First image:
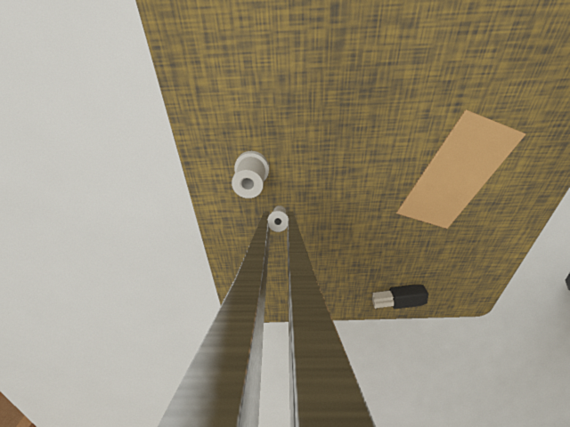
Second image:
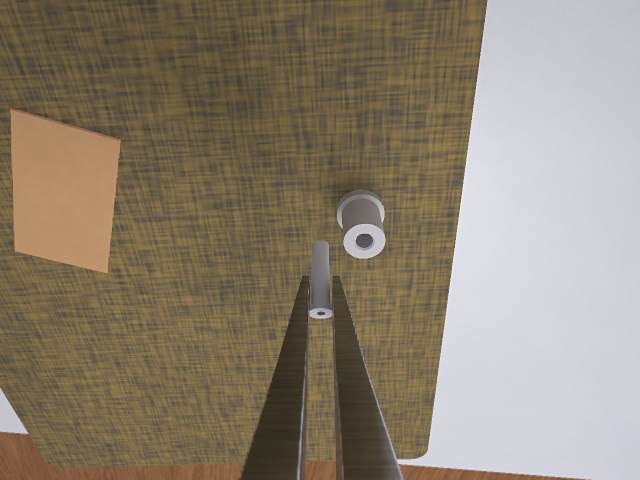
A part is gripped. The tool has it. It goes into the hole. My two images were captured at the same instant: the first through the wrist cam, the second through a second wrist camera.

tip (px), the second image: [320, 245]
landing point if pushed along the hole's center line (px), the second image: [320, 224]
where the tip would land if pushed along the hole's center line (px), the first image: [280, 197]
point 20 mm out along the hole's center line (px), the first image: [241, 203]
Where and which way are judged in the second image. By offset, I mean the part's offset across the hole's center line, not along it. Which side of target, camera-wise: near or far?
Near.
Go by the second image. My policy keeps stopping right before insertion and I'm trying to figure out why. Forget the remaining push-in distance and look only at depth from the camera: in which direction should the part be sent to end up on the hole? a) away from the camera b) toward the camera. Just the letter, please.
a
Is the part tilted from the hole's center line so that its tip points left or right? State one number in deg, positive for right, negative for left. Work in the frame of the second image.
1
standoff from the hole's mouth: 14 mm
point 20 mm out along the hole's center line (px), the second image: [368, 272]
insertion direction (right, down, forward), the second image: [0.00, -0.54, 0.84]
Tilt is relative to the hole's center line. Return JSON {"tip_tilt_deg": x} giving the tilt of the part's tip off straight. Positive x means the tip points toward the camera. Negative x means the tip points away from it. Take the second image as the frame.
{"tip_tilt_deg": 23}
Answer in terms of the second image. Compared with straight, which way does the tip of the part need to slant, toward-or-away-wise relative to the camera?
Away from the camera
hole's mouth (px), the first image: [247, 184]
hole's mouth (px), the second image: [364, 241]
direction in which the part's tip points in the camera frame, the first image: [0.00, -0.15, 0.99]
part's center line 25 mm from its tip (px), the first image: [278, 220]
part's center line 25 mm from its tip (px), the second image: [320, 309]
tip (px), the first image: [279, 211]
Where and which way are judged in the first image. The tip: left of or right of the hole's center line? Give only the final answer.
right
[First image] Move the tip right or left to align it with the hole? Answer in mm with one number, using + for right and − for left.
-18
